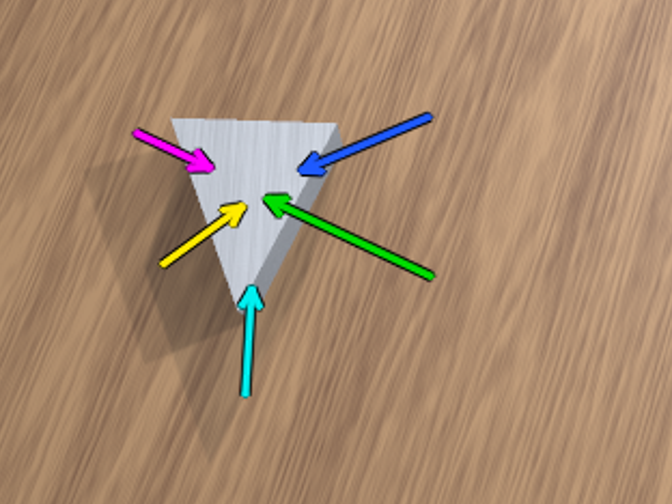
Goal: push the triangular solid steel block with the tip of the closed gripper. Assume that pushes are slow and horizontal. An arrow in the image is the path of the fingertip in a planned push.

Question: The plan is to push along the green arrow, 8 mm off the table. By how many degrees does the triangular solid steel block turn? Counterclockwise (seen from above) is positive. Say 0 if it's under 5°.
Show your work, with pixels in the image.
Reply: The push goes from (430, 276) to (267, 198).
In the image, it goes mostly left.
The center of mass is at (255, 191).
The push's line passes through the center of mass.
Pushing left, through the center of mass, slides it with almost no turn.
Answer: 0
